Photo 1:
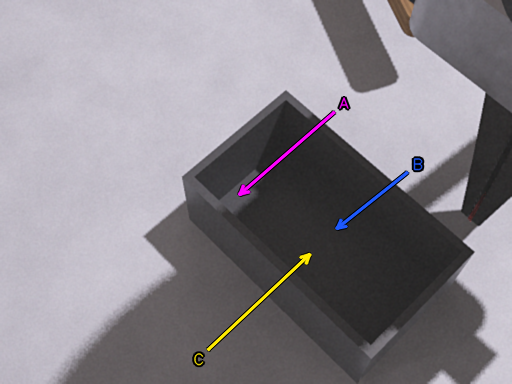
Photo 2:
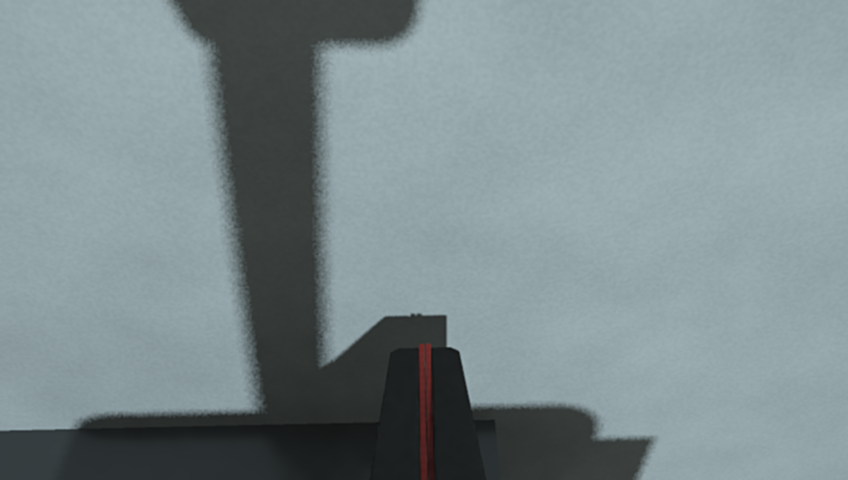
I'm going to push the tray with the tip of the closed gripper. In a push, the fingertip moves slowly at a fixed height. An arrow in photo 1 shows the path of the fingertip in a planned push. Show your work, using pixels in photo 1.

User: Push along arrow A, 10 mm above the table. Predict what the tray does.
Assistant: Center of mass: [320, 238]
Path: [333, 112] to [239, 194]
Looking along the push, its line passes 47 mm right of the center of mass.
Pushing on the right turns it counterclockwise.
Answer: It slides, and turns counterclockwise by about 35° (seen from above).
